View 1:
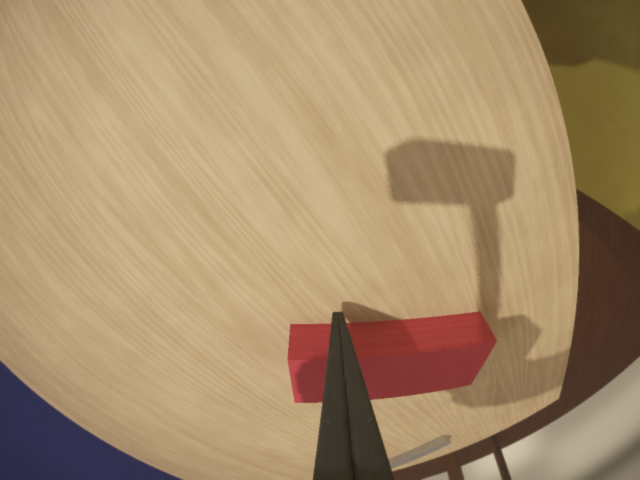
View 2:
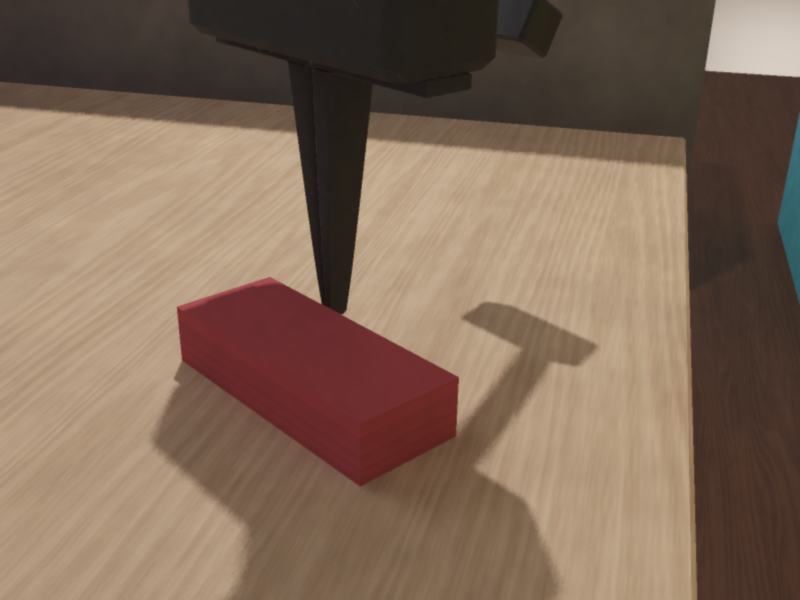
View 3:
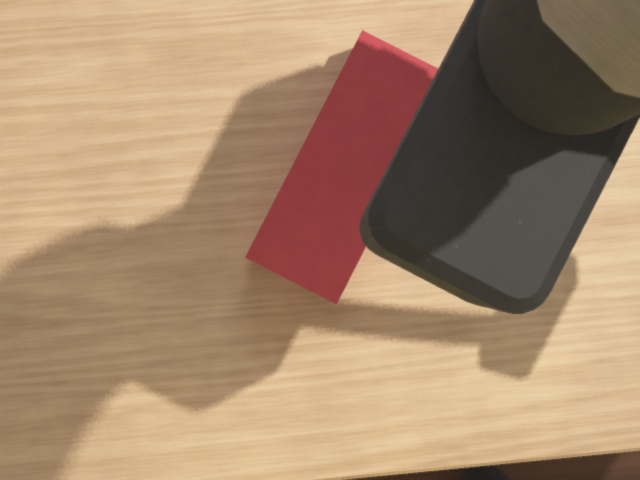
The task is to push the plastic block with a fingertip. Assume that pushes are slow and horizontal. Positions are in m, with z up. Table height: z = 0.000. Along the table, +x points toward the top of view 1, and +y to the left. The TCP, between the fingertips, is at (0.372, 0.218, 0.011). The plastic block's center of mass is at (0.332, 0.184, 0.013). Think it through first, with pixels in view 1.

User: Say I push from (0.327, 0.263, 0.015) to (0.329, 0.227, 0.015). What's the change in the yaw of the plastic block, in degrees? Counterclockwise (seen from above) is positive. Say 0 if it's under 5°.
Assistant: Center of mass: (391, 361)
Path: (261, 371) to (320, 370)
Looking along the push, its line passes 0.001 m right of the center of mass.
That leaves almost no lever to turn it.
Answer: 0
